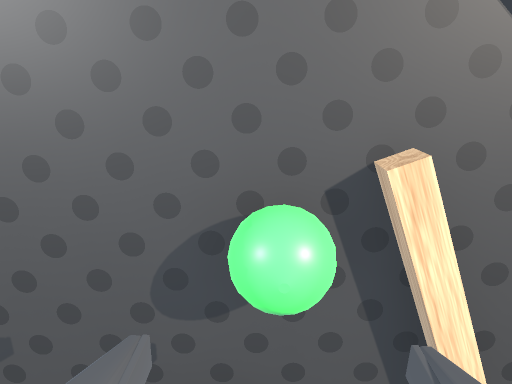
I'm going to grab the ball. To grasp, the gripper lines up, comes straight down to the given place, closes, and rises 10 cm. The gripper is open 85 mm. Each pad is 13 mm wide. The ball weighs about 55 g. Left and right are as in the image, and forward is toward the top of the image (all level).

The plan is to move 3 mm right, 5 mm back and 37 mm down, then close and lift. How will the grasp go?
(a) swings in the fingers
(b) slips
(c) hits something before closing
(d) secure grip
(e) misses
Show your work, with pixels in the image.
Open fingertips: [186, 298] and [381, 305]
Their height above the table: 60 mm
Way in: clear.
Between the pads: nothing. They close 5 mm short of it.
Answer: e
